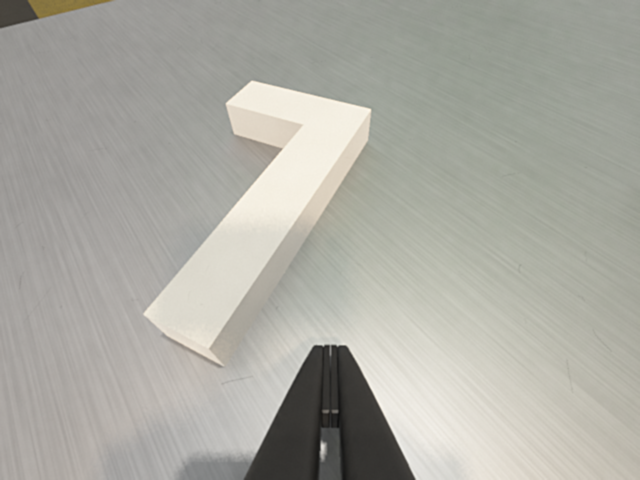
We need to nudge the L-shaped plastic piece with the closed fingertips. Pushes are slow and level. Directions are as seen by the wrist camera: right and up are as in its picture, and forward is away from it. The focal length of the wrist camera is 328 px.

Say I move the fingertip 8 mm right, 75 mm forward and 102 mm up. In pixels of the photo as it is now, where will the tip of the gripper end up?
(339, 139)

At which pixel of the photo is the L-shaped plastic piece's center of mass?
(284, 176)

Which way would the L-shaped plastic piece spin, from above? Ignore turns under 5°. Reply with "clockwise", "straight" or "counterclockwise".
counterclockwise

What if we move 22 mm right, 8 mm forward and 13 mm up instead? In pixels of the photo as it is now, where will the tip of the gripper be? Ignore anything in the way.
(385, 310)
